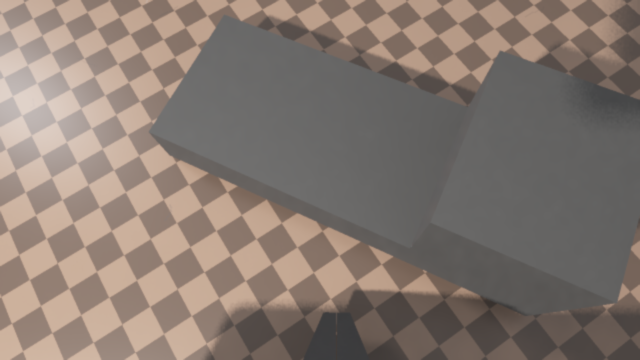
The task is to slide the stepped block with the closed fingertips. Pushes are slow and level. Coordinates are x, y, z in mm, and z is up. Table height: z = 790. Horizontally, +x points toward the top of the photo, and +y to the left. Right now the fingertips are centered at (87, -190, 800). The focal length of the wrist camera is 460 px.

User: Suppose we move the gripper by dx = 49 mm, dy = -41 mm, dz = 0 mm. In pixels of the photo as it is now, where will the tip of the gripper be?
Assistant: (471, 146)

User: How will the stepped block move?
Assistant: It slides, and turns counterclockwise by about 30° (seen from above).
